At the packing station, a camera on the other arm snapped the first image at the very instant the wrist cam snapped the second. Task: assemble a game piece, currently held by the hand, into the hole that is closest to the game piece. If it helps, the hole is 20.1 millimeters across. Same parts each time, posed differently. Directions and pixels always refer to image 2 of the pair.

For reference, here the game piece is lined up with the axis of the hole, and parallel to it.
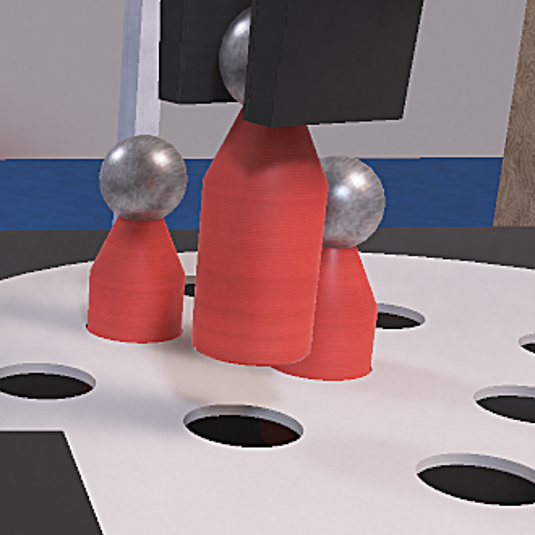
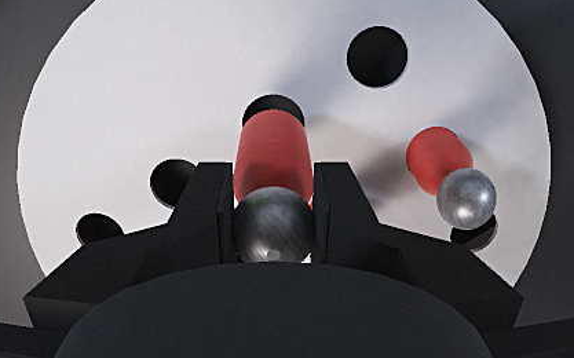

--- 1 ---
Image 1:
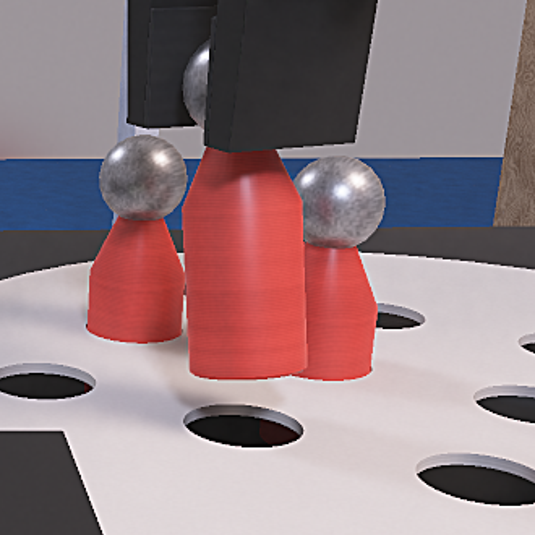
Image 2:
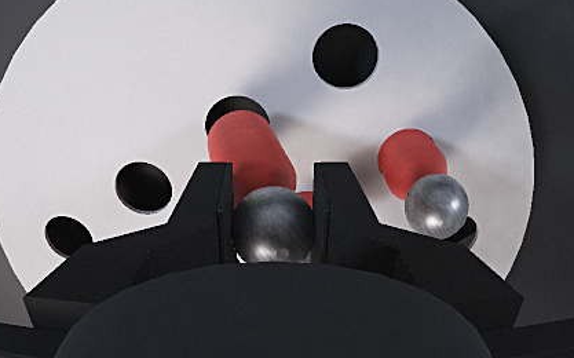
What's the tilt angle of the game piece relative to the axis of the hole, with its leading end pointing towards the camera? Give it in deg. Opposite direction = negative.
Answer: -3

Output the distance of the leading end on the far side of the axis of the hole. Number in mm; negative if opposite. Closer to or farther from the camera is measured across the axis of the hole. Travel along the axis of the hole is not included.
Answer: 1

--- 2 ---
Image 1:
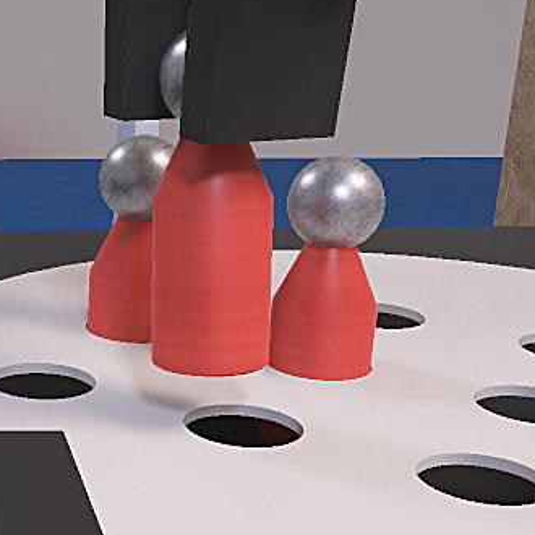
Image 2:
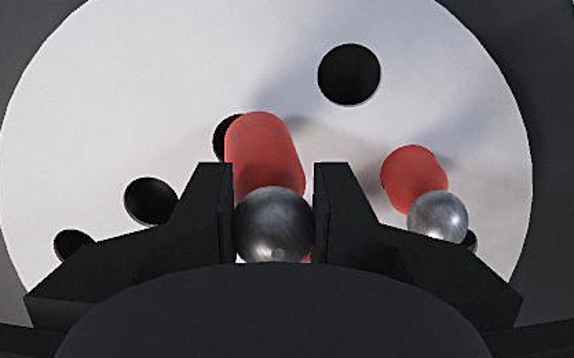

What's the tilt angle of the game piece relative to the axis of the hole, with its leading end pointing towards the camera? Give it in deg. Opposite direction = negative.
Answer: -1

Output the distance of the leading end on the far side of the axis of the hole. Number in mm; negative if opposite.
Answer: -5

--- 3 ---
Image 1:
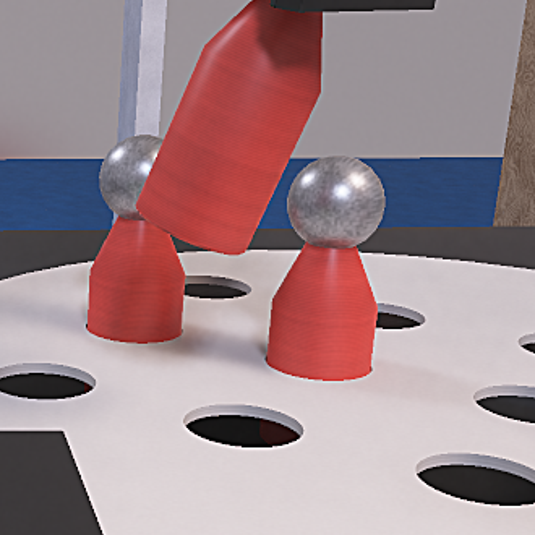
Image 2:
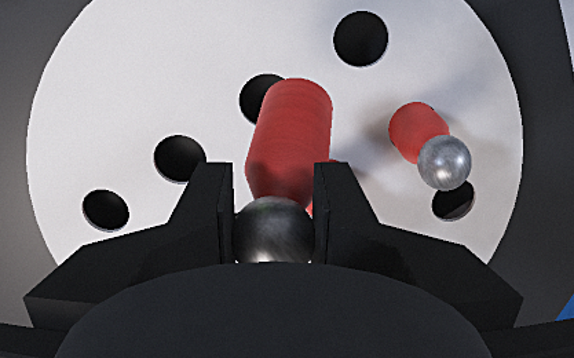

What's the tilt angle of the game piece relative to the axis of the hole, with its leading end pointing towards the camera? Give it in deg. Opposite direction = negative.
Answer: 15

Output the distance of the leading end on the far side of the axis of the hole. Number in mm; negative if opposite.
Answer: -7
